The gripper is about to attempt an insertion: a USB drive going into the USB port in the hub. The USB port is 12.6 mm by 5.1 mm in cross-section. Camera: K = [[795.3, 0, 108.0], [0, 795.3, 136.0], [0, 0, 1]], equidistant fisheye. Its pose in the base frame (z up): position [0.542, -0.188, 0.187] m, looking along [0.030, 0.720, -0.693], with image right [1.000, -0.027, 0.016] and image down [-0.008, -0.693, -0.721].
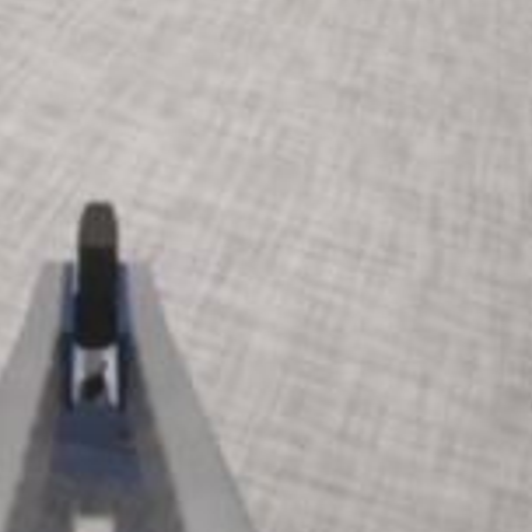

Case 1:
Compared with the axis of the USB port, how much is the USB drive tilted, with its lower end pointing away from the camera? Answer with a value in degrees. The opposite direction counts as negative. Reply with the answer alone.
-5
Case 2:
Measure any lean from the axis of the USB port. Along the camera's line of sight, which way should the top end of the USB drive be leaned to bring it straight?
Toward the camera
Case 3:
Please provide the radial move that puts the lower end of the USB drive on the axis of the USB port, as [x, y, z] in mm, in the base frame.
[0.7, 0.1, 0.0]
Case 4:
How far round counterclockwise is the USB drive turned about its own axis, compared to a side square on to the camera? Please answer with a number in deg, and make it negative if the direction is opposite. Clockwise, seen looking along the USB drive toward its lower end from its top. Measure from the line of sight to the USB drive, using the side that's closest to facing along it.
2
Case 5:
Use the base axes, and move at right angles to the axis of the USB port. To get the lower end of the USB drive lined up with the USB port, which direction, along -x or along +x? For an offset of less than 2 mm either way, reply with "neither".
neither
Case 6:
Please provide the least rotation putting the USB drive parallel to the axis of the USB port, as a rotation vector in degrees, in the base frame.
[5, -2, 0]
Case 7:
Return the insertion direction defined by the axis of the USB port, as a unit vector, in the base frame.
[0.00, 0.00, -1.00]
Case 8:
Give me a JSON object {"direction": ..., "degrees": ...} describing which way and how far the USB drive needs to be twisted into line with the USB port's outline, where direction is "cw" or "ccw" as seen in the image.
{"direction": "cw", "degrees": 9}
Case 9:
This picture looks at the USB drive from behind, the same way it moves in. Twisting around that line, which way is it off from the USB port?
Counterclockwise.
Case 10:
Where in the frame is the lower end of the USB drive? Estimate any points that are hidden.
(92, 352)
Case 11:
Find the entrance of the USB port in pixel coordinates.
(95, 379)
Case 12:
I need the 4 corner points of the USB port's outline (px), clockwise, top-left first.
(89, 356), (109, 359), (101, 403), (80, 400)
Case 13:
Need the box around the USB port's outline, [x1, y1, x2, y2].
[80, 356, 109, 403]
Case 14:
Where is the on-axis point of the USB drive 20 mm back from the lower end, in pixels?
(95, 296)
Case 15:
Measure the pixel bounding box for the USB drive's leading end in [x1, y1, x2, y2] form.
[82, 331, 102, 373]
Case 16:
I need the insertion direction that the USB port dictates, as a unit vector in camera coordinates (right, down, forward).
[-0.02, 0.72, 0.69]
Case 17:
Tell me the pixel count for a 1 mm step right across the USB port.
4.1
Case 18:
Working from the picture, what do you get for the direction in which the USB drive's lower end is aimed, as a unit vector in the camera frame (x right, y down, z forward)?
[-0.05, 0.78, 0.62]
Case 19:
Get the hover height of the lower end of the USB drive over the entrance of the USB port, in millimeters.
13.6
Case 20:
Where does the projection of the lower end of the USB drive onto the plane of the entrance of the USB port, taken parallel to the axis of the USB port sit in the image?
(92, 380)
